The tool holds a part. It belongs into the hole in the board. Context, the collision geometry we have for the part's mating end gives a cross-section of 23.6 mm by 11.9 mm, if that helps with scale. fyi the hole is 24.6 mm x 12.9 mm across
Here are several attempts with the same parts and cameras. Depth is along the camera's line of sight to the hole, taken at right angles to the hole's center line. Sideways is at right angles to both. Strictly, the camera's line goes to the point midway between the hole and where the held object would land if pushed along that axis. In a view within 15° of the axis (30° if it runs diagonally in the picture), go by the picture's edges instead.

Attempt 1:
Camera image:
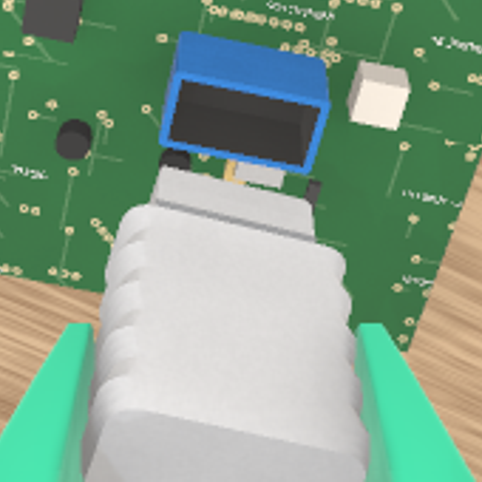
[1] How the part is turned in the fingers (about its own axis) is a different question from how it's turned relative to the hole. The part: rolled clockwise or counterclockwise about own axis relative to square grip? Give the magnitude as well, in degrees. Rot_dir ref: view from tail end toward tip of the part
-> clockwise, 16°
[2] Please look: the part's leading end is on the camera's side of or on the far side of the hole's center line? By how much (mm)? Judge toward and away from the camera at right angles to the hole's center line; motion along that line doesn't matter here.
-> 0 mm
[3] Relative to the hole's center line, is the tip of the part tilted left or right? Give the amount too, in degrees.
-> left, 2°
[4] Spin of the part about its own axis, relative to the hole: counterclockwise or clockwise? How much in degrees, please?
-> clockwise, 4°
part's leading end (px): (225, 212)
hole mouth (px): (243, 123)
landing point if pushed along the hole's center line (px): (228, 121)

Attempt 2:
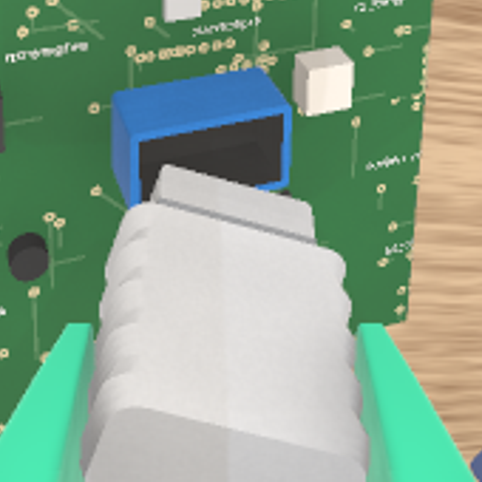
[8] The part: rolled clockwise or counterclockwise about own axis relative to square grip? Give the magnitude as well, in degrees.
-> clockwise, 18°
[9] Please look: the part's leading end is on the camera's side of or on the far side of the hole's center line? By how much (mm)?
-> far side, 1 mm
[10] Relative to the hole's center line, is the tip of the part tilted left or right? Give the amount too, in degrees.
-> right, 19°
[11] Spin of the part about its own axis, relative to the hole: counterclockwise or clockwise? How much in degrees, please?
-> clockwise, 17°
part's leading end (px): (225, 212)
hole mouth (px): (213, 161)
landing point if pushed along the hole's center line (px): (203, 171)

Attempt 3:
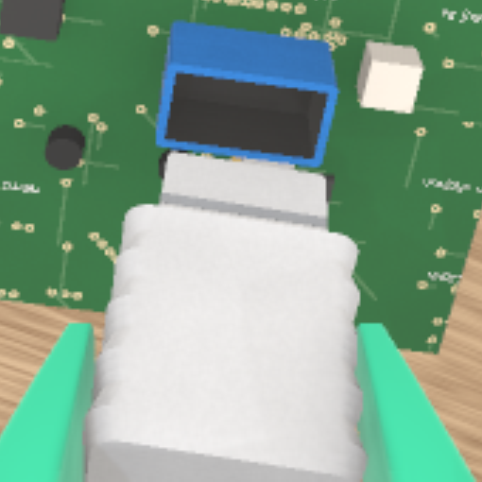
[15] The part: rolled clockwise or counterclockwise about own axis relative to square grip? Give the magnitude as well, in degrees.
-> clockwise, 7°
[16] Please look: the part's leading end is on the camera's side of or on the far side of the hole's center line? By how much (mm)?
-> far side, 4 mm
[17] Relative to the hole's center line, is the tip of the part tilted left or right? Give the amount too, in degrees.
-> right, 5°
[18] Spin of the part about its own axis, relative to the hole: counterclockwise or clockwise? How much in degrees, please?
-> counterclockwise, 1°
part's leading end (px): (242, 188)
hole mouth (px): (245, 116)
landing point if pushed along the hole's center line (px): (240, 139)

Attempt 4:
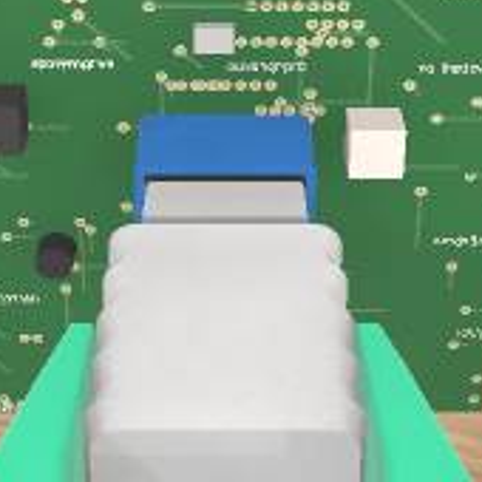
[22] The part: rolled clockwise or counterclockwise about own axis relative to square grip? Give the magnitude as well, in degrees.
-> 0°
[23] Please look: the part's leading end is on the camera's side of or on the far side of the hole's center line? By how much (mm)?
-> 0 mm
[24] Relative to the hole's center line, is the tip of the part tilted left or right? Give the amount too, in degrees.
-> 0°
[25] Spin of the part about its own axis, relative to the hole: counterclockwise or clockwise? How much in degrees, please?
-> 0°
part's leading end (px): (225, 212)
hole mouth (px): (225, 209)
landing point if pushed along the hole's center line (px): (225, 209)

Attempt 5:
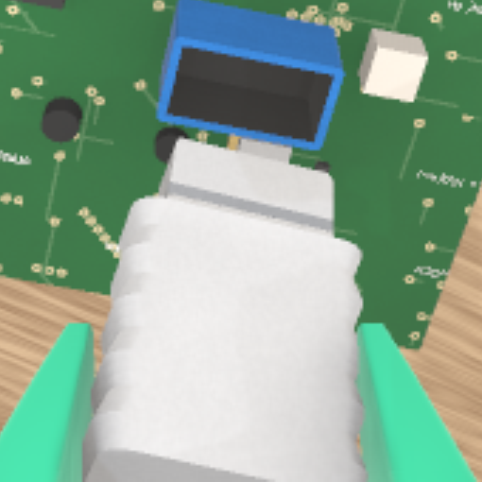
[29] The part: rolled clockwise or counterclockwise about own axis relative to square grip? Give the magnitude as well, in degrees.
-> clockwise, 15°
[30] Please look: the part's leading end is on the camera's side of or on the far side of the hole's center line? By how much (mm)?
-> far side, 6 mm
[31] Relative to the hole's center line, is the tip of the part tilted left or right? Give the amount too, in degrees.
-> right, 6°
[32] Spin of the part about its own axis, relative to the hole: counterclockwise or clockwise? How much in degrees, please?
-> clockwise, 2°
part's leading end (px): (244, 177)
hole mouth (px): (249, 94)
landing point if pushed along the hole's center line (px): (243, 126)

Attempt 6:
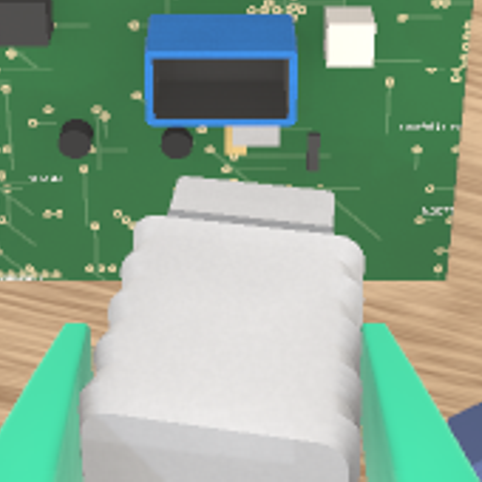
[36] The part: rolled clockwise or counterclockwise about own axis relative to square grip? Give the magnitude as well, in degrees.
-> 0°
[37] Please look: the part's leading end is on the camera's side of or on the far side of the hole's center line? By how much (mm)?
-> far side, 2 mm
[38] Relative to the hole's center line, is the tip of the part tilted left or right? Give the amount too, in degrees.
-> right, 8°
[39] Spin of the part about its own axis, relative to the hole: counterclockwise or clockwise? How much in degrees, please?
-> 0°
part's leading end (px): (256, 213)
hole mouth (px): (221, 89)
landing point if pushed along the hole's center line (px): (251, 96)

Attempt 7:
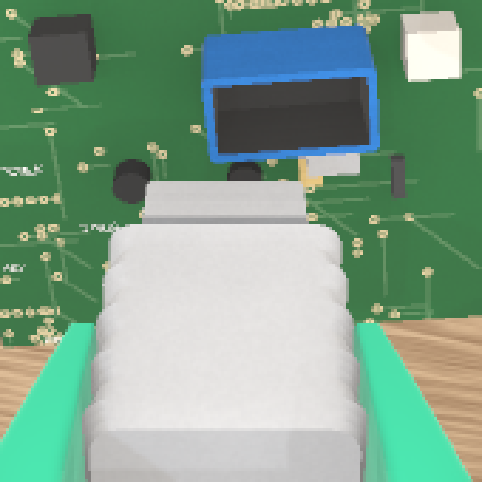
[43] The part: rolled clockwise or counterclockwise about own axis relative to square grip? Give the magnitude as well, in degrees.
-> 0°
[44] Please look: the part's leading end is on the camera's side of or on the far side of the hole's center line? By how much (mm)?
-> far side, 9 mm
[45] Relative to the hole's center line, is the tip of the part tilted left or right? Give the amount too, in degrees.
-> 0°
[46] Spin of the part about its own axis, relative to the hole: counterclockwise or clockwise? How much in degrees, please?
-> clockwise, 5°
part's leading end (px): (225, 212)
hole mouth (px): (291, 116)
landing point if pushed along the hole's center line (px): (225, 167)

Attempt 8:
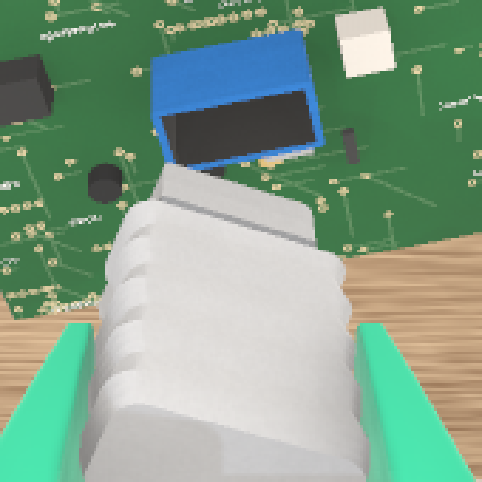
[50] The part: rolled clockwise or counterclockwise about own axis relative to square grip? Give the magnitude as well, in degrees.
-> clockwise, 20°
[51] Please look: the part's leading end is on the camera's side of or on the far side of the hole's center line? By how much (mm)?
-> camera's side, 2 mm
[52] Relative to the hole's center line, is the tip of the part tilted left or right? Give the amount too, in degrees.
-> right, 3°
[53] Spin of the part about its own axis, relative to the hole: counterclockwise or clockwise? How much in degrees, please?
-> clockwise, 32°
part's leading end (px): (225, 212)
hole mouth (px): (239, 129)
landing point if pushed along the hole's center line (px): (218, 123)
